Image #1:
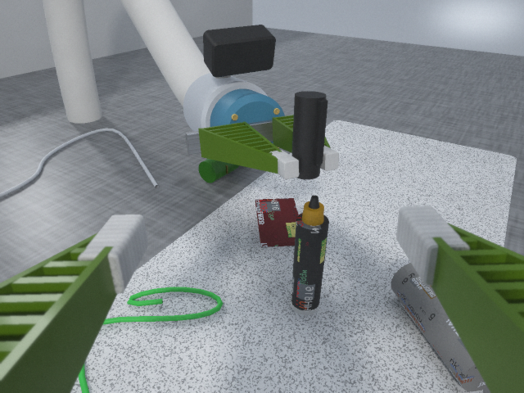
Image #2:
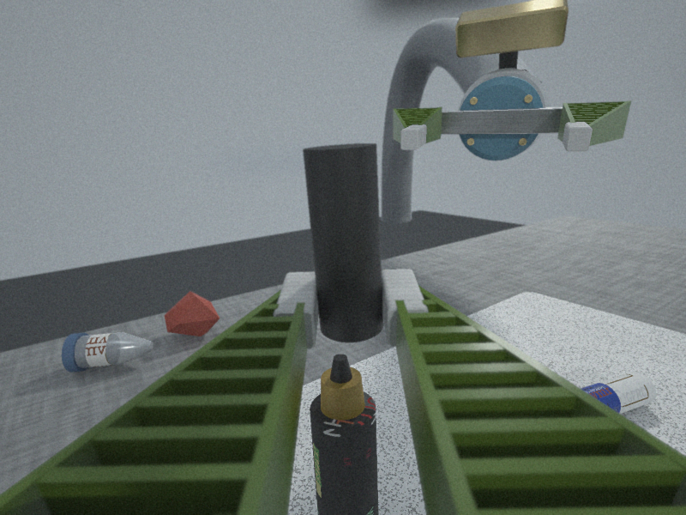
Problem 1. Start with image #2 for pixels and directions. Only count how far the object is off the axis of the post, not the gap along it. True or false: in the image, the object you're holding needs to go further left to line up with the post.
True

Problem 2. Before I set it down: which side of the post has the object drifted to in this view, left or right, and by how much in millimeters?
Right, 3.8 millimeters

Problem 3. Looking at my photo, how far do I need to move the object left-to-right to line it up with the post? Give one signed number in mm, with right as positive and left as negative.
-3.8 mm

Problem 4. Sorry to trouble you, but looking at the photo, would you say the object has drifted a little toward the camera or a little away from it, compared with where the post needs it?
toward

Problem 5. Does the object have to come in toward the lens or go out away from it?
out

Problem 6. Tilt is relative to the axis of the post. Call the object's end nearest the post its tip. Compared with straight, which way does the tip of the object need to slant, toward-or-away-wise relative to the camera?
Toward the camera

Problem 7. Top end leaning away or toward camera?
toward

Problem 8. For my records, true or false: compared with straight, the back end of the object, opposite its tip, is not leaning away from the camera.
True
